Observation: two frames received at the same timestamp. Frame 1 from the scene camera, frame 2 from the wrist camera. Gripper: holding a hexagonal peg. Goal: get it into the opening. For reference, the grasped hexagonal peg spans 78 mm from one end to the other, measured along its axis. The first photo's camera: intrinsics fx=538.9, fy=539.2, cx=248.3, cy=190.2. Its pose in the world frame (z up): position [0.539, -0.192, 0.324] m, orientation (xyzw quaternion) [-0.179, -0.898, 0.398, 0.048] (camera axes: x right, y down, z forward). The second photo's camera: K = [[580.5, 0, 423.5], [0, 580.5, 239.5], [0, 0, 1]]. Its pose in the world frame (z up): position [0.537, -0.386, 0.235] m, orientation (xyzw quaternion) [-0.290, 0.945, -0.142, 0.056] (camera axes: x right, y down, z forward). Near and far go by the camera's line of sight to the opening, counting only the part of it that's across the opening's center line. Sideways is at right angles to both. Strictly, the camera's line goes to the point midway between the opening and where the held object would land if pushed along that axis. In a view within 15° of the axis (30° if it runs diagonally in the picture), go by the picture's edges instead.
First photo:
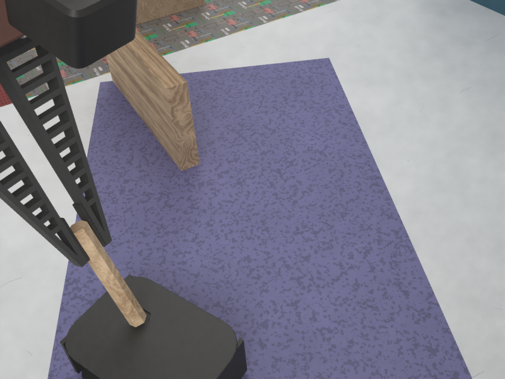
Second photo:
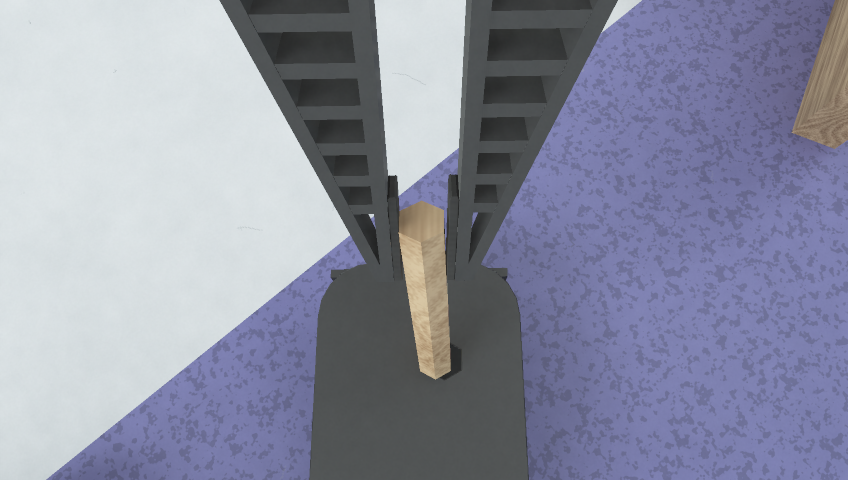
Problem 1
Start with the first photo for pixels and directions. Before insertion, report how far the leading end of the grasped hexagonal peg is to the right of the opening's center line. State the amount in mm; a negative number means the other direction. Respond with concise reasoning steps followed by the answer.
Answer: Tip at (138,320), opening at (140,317)
Gap along the axis ≈ 1.8 mm
Pushed straight in, it lands at (138,321)
Its miss has a component of 3.1 px to the left
Scale that way ≈ 1.65 px/mm
Offset = 3.1 / 1.65 = 1.9 mm
So: -1.9
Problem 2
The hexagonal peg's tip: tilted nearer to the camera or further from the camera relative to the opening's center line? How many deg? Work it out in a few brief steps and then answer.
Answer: If it were straight, the hexagonal peg would be seen about 37° from end-on
It's seen about 51° from end-on
Its tail end leans 51 - 37 = 14° further from the camera, so its tip points nearer to the camera
So: 14° nearer
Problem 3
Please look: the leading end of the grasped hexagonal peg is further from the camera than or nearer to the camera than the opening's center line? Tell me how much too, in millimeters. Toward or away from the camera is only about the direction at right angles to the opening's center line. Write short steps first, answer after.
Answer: Tip at (138,320), opening at (140,317)
Gap along the axis ≈ 1.8 mm
Pushed straight in, it lands at (138,321)
Its miss has a component of 3.3 px nearer to the camera
Scale that way ≈ 1.3 px/mm
Offset = 3.3 / 1.3 = 2.5 mm
So: 2.5 mm nearer
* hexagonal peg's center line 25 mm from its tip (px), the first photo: (120,292)
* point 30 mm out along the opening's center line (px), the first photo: (130,288)
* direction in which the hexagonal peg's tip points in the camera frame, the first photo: [0.32, 0.78, 0.53]
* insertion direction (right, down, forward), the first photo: [0.06, 0.73, 0.68]
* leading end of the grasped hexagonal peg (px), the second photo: (435,362)
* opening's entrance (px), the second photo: (444,359)
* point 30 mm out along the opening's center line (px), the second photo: (445,348)
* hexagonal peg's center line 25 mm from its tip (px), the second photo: (432,328)
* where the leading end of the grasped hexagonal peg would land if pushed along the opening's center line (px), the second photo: (435,363)
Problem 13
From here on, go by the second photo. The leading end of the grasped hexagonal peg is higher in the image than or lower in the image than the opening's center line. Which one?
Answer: lower
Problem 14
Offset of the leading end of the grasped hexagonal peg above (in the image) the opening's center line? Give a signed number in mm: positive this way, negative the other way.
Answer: -1.2
